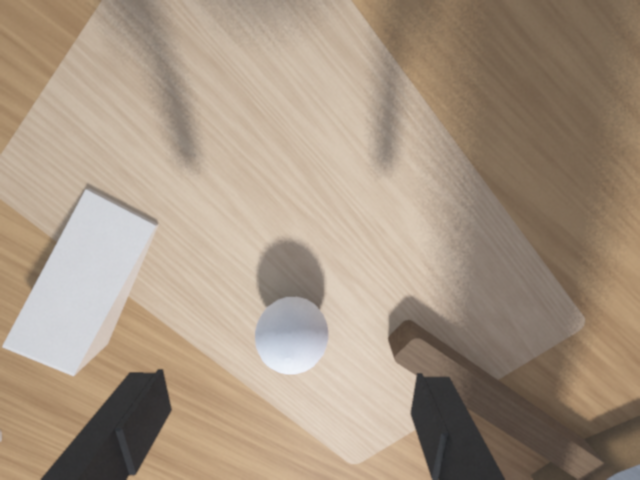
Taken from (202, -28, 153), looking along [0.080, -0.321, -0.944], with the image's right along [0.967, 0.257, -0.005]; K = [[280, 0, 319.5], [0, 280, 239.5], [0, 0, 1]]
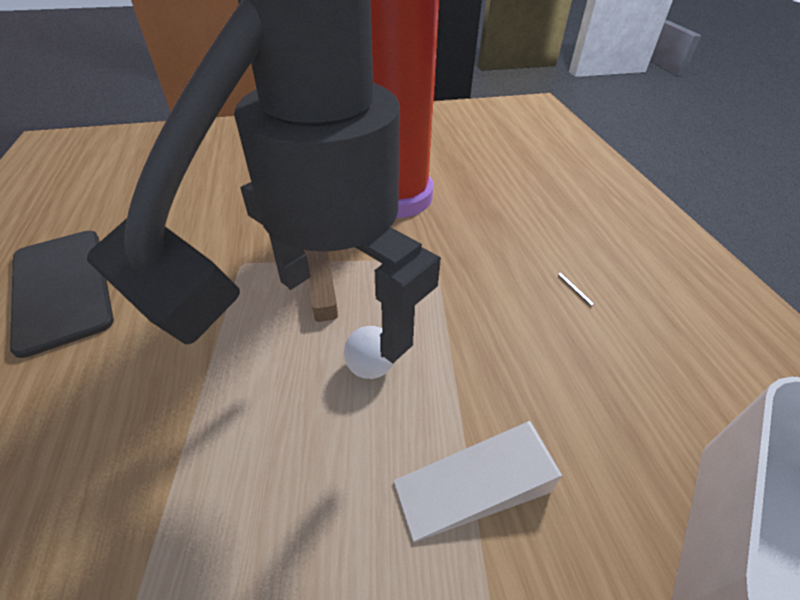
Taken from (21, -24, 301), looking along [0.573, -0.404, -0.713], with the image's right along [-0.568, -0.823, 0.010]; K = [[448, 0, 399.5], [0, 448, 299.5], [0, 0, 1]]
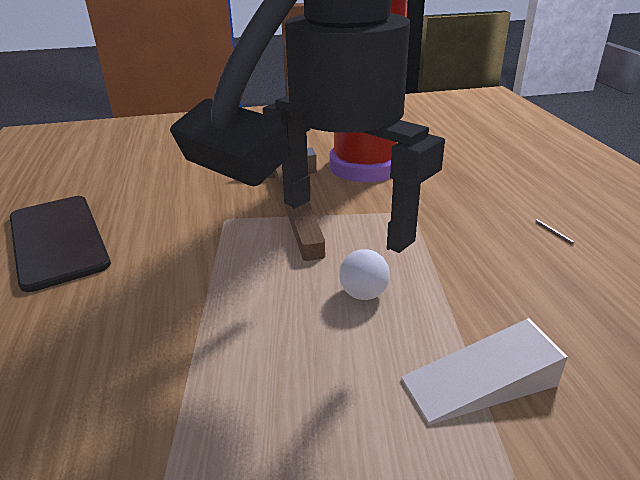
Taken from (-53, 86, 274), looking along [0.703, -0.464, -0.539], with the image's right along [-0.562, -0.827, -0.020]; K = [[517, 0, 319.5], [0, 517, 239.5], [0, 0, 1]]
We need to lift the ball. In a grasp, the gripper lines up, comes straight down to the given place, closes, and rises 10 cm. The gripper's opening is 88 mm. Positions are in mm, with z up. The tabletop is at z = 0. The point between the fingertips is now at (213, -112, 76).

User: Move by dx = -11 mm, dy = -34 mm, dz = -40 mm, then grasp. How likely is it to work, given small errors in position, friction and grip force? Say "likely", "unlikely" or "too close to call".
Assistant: unlikely
